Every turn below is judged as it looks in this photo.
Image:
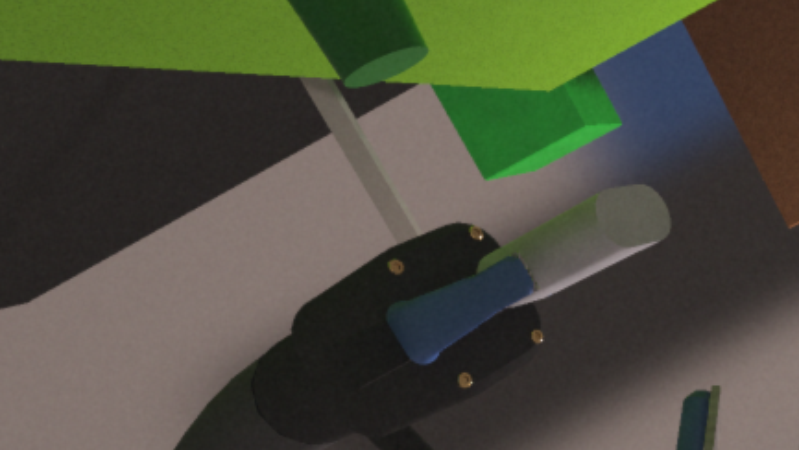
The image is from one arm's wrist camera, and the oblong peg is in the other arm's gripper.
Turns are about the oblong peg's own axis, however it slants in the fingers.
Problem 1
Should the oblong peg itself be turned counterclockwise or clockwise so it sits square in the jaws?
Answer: counterclockwise

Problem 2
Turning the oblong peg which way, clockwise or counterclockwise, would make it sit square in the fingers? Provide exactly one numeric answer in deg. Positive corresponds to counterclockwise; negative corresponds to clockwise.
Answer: +10
